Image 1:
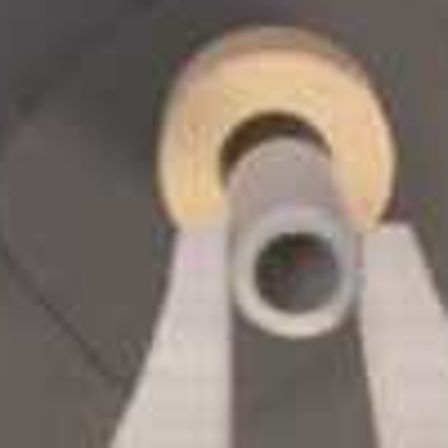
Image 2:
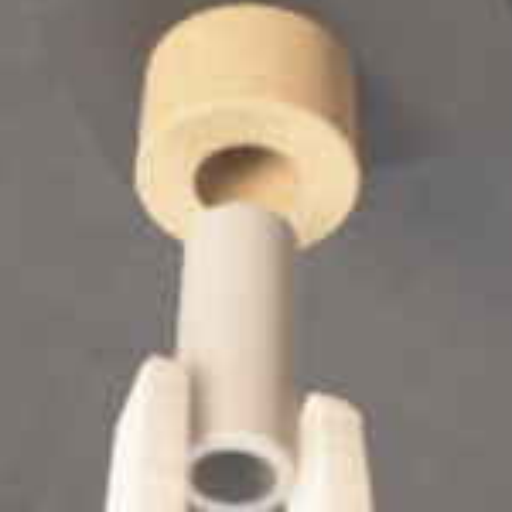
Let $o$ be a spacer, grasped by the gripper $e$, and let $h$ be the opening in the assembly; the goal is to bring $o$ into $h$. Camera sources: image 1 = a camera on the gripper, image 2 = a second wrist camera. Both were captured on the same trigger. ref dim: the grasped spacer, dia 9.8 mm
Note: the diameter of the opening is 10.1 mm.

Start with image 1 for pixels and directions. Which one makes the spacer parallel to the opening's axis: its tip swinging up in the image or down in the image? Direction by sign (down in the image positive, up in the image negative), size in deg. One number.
+0.7
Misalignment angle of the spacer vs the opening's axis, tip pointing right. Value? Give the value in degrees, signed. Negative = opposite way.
-0.7
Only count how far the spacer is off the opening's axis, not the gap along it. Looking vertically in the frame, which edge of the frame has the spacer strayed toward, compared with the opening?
The bottom edge
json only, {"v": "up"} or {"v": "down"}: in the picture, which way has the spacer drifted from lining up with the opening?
{"v": "down"}
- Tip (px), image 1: [284, 196]
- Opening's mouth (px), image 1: [275, 167]
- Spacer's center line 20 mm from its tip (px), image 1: [296, 268]
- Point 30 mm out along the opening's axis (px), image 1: [285, 267]
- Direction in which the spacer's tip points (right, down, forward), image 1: [-0.01, -0.30, 0.95]
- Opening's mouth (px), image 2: [247, 183]
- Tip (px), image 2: [241, 243]
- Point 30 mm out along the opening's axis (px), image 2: [240, 504]
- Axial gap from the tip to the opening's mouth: 7.3 mm
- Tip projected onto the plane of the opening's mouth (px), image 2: [243, 177]
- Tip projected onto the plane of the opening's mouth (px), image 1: [282, 174]
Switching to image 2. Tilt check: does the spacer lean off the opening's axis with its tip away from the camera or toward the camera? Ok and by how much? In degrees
Away, 0.8°
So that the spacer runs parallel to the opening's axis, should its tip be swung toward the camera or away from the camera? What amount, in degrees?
Toward, 0.8°
